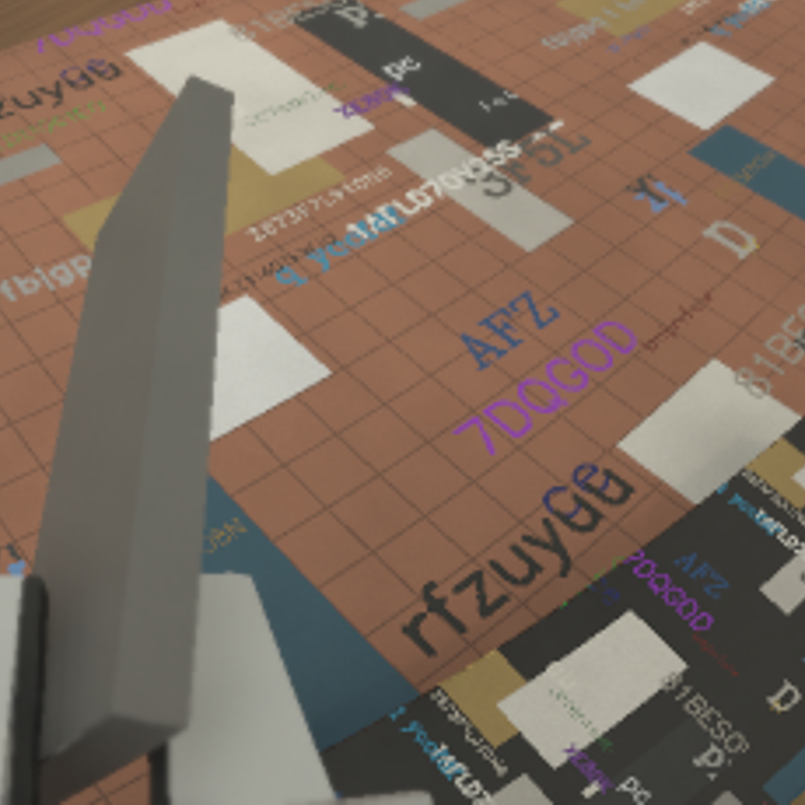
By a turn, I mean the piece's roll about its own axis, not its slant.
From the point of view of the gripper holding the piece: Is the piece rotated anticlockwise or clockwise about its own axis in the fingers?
clockwise
